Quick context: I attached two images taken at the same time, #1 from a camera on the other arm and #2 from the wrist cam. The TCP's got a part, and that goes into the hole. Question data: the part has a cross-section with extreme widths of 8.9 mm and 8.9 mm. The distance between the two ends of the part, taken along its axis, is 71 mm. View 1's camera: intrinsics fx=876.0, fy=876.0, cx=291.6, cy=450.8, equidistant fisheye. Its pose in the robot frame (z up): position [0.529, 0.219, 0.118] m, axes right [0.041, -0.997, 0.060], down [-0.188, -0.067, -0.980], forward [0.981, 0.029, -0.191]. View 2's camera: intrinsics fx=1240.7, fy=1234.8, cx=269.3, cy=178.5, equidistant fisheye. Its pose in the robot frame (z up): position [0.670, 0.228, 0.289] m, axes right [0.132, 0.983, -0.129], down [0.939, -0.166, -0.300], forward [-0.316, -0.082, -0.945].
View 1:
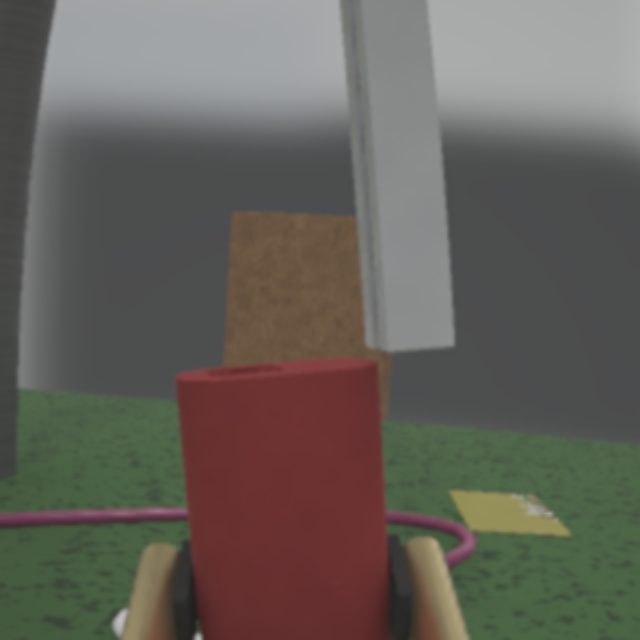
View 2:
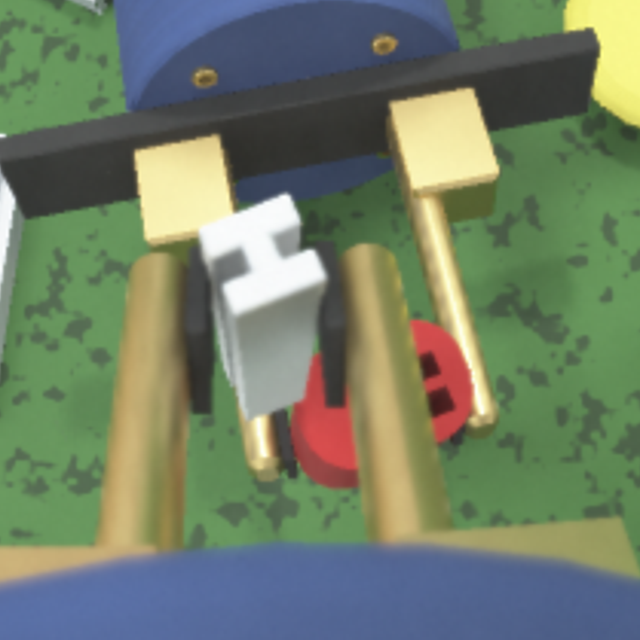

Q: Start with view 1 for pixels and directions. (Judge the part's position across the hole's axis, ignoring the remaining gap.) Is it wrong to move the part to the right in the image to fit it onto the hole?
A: Yes
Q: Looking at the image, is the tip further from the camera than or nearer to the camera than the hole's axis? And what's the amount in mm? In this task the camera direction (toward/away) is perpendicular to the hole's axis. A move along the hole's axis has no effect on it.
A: Nearer, 4 mm
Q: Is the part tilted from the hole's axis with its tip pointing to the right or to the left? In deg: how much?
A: 0°
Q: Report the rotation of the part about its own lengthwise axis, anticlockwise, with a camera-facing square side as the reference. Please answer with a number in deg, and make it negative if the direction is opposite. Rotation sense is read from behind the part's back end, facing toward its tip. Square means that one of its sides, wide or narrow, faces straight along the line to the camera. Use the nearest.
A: 20
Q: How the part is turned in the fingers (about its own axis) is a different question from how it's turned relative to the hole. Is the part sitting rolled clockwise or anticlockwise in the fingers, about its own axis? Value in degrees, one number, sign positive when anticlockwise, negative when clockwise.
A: 20
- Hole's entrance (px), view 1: (243, 370)
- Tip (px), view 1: (409, 349)
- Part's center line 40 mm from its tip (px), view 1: (386, 43)
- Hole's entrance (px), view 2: (414, 391)
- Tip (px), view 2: (263, 383)
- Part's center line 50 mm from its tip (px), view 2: (262, 306)
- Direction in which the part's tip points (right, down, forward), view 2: [0.00, 0.33, 0.94]
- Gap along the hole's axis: 2 mm
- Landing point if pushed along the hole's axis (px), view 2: (263, 385)
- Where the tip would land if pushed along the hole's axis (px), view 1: (410, 362)
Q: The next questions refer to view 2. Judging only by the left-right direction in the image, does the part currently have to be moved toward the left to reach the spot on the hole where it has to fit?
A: No
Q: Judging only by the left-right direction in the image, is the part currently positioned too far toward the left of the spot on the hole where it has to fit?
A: Yes
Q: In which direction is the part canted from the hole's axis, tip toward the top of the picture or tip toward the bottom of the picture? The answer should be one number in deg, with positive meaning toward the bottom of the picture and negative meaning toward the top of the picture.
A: 1
